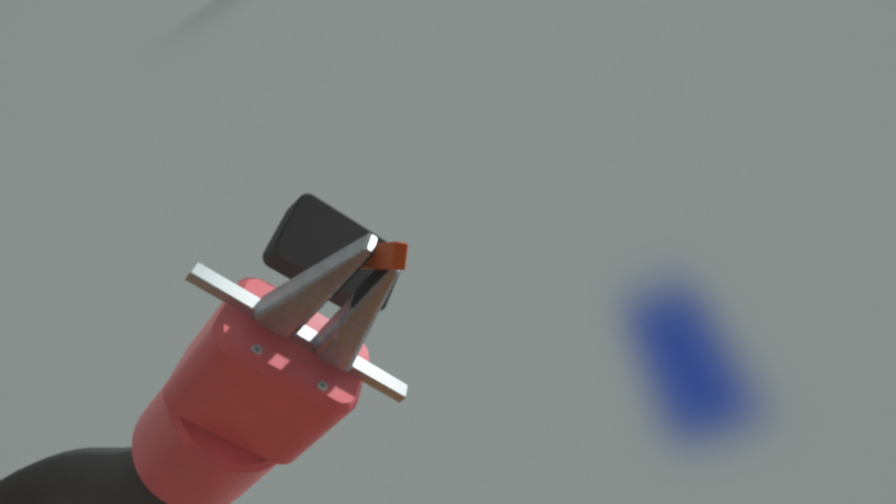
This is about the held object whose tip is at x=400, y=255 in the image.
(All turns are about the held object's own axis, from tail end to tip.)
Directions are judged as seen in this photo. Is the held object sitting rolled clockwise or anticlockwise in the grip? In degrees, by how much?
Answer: Anticlockwise, 25°
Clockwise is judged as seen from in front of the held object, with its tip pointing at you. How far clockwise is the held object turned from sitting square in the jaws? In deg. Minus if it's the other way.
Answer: -25
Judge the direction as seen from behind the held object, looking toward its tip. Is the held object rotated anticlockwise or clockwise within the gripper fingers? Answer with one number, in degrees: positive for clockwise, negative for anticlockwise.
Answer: 25
